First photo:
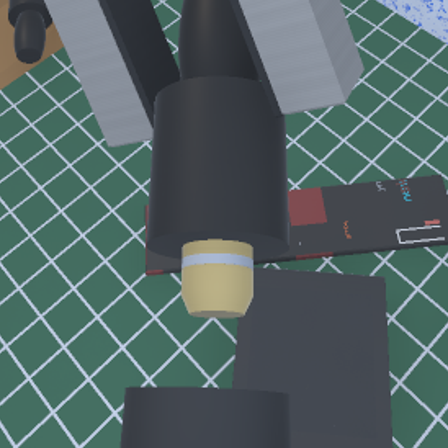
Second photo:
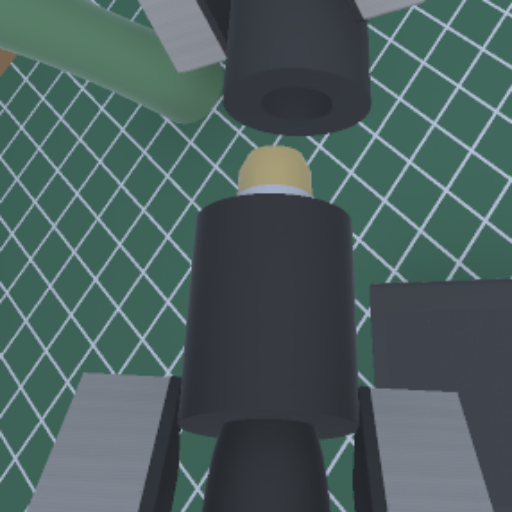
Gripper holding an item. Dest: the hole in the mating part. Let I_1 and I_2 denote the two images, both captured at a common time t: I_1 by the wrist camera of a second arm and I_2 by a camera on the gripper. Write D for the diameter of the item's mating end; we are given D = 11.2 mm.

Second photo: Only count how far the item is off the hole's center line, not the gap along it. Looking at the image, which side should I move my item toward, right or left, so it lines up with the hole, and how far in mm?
Right, 3.1 mm
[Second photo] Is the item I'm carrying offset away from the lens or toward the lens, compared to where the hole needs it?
It's offset toward the lens.
